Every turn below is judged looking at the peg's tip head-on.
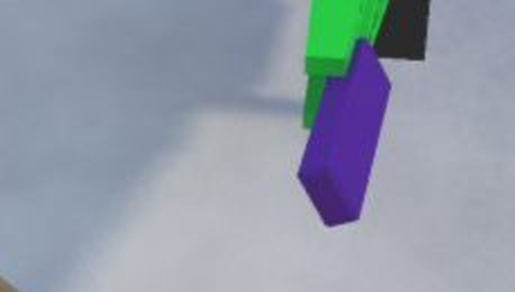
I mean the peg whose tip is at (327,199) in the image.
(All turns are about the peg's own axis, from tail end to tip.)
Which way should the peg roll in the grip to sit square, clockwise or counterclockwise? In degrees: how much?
clockwise, 26.9 degrees

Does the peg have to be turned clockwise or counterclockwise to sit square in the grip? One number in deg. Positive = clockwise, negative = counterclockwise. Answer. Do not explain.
26.9
